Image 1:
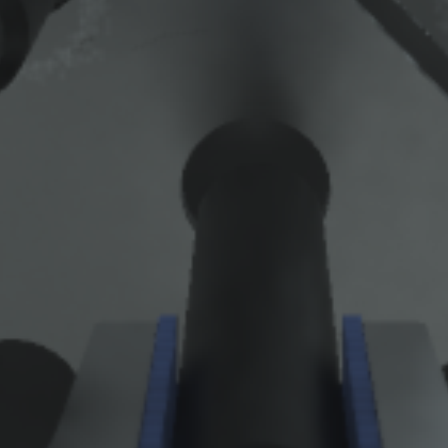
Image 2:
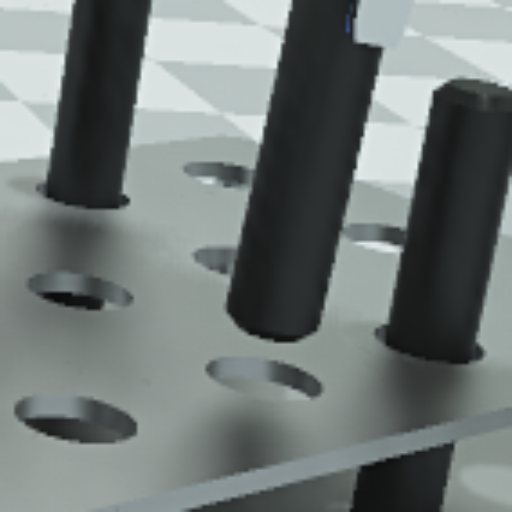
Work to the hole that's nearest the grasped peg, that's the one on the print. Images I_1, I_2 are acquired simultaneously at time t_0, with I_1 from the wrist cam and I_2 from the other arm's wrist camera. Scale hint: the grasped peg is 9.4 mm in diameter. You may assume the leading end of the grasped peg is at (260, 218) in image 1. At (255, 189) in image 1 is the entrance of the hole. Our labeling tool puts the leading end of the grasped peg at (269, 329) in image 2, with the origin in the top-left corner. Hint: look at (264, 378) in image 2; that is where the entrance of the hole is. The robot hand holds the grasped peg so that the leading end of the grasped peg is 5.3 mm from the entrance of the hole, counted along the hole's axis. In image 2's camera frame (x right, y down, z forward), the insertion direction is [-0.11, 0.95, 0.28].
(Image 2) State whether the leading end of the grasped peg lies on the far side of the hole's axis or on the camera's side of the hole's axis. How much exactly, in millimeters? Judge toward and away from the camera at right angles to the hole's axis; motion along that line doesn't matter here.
Camera's side, 0.4 mm
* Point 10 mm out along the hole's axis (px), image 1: (254, 235)
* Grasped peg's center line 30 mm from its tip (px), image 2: (334, 39)
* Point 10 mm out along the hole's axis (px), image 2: (281, 284)
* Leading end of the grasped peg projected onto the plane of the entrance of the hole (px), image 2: (260, 378)
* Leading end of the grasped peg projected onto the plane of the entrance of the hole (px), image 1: (260, 195)
